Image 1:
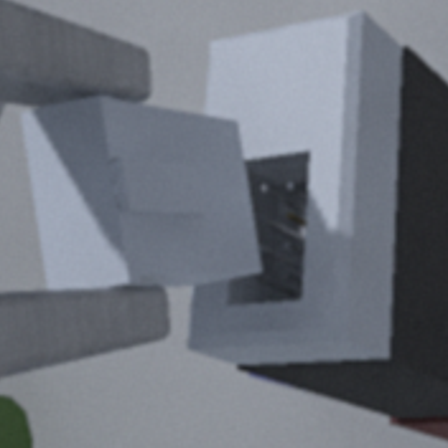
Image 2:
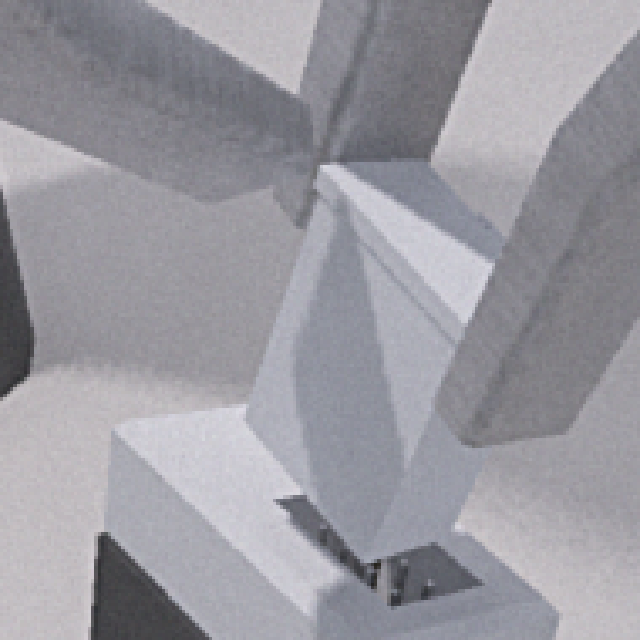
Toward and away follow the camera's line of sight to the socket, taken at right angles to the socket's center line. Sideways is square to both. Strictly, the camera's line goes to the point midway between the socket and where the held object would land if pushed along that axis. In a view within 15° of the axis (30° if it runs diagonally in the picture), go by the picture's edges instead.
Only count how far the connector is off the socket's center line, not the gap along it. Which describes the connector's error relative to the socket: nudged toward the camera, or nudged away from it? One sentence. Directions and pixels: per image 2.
It's nudged toward the camera.

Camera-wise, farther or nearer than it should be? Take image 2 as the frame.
Nearer

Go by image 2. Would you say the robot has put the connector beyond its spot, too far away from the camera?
No

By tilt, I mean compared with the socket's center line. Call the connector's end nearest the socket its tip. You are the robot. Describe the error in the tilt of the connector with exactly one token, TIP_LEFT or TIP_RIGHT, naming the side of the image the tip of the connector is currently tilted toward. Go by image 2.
TIP_LEFT

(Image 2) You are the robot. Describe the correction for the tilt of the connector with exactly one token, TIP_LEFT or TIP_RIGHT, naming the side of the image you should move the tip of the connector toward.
TIP_RIGHT

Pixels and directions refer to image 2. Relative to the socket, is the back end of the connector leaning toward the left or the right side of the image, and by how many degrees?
Toward the right side, 10 degrees

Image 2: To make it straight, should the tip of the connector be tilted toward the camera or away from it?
The tip should be tilted 11° toward the camera.

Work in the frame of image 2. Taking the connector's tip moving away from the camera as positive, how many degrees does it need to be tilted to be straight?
-11°

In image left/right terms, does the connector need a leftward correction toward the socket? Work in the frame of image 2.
No

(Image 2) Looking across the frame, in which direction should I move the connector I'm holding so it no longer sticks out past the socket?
To the right.

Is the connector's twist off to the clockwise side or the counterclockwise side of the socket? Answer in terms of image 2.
counterclockwise

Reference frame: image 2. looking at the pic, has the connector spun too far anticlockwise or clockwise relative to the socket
anticlockwise

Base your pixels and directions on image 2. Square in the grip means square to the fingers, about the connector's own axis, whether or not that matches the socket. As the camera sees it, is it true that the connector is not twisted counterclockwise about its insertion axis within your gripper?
No
